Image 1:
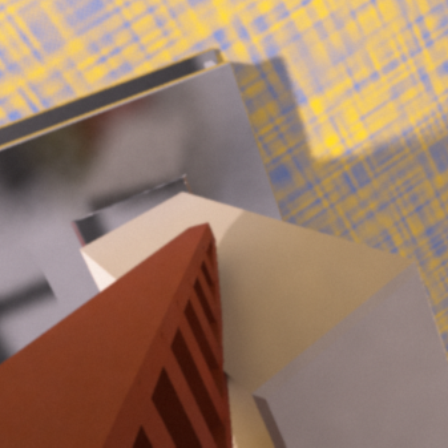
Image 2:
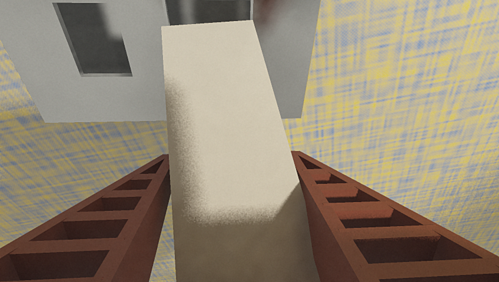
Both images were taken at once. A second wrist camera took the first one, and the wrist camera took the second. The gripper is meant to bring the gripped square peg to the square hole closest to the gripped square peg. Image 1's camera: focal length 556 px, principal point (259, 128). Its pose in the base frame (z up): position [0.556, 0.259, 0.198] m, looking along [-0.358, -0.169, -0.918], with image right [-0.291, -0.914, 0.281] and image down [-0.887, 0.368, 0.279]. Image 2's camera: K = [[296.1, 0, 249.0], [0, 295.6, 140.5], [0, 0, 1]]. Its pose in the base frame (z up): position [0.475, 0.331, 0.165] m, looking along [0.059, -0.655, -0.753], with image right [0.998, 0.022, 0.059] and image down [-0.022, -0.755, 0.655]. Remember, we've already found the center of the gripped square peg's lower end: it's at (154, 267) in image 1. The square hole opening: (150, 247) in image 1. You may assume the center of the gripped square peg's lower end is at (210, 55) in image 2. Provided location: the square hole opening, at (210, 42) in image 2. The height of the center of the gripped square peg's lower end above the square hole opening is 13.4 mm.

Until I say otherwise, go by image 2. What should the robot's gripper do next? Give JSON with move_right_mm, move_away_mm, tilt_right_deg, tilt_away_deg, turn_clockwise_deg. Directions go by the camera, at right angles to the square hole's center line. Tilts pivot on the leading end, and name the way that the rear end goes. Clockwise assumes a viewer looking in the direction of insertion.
{"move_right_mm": -0.2, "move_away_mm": 0.0, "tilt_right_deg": -11, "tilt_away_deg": -18, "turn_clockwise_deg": 0}

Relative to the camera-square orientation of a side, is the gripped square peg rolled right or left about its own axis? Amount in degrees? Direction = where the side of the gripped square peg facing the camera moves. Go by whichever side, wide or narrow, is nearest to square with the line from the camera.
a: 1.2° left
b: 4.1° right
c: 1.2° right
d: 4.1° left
b
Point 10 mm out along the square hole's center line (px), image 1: (153, 262)
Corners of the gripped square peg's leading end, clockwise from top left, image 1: (84, 249), (179, 196), (216, 282), (129, 341)
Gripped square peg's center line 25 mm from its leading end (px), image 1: (188, 289)
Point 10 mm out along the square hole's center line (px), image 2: (209, 51)
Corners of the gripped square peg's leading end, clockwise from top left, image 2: (164, 26), (248, 20), (244, 77), (177, 83)
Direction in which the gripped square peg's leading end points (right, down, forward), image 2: [-0.18, -0.85, 0.49]
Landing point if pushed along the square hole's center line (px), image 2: (211, 42)
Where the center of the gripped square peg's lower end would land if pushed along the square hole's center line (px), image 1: (150, 246)

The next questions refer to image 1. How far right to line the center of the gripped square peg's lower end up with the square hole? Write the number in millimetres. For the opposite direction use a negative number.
0.0
